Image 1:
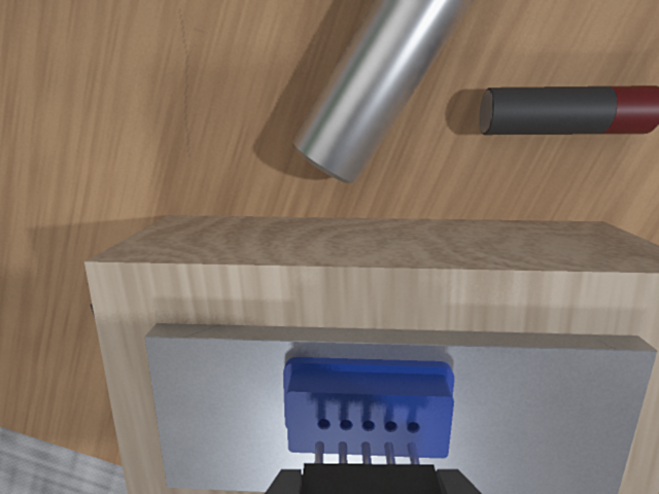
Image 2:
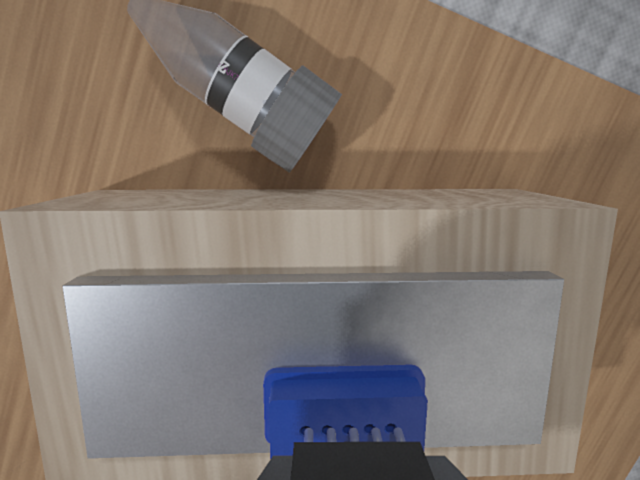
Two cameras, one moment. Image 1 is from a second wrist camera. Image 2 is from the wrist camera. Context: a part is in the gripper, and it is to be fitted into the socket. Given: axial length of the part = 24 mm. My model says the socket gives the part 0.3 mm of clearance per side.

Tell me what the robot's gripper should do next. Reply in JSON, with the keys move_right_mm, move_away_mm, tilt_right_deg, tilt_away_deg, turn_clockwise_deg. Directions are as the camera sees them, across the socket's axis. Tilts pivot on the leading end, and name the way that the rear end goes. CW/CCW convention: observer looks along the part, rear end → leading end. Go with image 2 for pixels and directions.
{"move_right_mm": -1.1, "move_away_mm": 2.1, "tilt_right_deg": 2, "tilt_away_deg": 3, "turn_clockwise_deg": 0}
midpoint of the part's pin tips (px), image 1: [365, 445]
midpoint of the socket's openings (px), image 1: [368, 425]
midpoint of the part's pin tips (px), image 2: [353, 431]
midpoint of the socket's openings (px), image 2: [348, 430]
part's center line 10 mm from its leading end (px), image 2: [357, 462]
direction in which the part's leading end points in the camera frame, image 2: [-0.01, -0.17, 0.99]
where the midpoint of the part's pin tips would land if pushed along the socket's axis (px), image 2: [351, 421]
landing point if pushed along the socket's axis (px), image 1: [365, 433]
